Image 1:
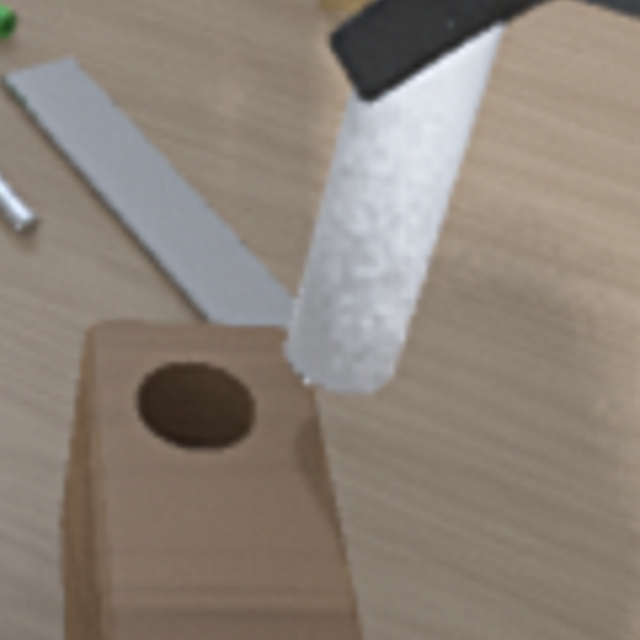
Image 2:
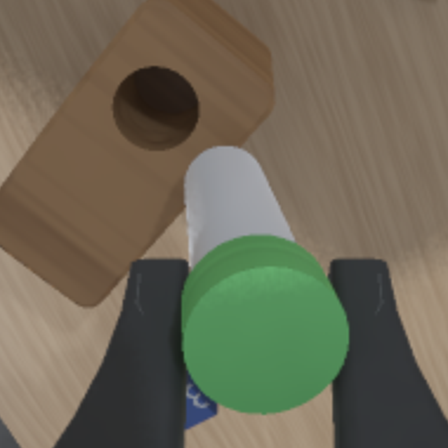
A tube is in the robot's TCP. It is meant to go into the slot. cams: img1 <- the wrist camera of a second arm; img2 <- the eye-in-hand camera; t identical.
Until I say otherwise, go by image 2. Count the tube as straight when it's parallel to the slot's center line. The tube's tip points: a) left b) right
a
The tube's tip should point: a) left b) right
b
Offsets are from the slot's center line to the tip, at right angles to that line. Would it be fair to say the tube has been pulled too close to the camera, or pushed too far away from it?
pushed
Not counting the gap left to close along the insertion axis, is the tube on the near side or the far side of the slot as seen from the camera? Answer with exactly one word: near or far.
far
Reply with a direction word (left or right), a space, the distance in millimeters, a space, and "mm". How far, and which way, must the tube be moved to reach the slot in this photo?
left 15.7 mm
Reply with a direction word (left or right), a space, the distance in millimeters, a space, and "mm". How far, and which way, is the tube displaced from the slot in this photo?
right 15.7 mm
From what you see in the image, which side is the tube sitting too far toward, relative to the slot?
The right
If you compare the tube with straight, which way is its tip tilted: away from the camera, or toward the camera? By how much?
Away from the camera, 6.9 degrees
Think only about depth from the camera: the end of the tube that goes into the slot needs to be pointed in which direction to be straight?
Toward the camera
